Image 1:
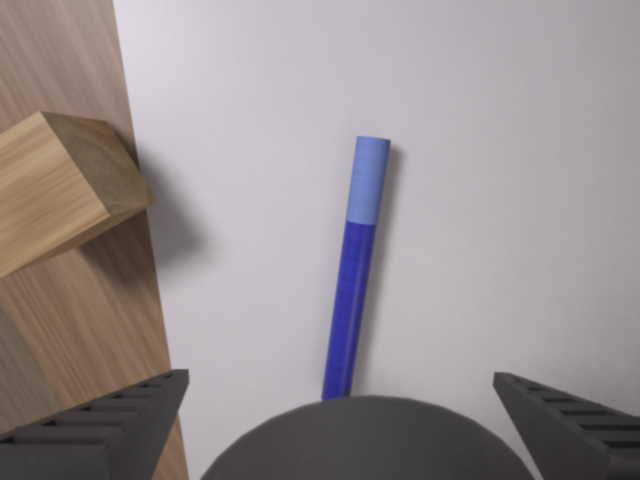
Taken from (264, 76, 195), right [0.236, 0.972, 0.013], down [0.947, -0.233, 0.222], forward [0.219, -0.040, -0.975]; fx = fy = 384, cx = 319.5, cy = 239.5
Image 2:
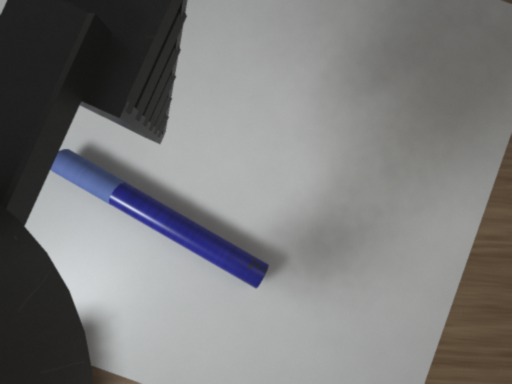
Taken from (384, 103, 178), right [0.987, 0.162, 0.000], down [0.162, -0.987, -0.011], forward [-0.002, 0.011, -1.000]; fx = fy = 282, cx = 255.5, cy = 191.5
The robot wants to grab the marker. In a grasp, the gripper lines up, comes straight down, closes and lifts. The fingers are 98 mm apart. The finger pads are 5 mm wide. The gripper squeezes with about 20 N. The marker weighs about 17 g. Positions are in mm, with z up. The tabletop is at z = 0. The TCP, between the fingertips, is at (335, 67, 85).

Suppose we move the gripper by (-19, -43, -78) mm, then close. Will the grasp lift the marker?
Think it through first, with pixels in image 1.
Open fingertips: (146, 275) and (337, 278)
Their height above the table: 6 mm
Way in: a finger hits the marker at (347, 288).
Answer: No
